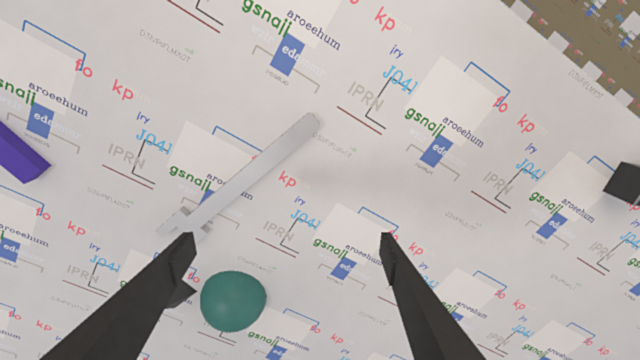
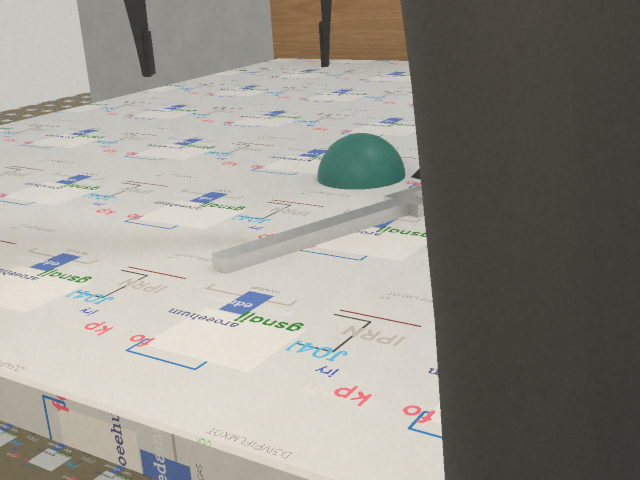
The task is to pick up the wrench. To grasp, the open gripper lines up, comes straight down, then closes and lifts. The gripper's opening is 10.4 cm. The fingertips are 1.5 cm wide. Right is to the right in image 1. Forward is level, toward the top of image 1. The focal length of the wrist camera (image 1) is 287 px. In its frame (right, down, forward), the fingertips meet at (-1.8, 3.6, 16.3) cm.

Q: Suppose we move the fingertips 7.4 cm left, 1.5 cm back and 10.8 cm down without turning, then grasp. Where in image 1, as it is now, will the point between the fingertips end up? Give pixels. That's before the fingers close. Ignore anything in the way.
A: (218, 188)

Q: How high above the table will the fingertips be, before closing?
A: 0.5 cm

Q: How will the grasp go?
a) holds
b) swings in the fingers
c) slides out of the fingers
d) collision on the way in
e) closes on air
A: a

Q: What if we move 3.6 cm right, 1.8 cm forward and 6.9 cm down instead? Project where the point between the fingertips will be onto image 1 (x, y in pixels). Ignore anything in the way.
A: (342, 170)

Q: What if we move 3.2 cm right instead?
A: (344, 242)
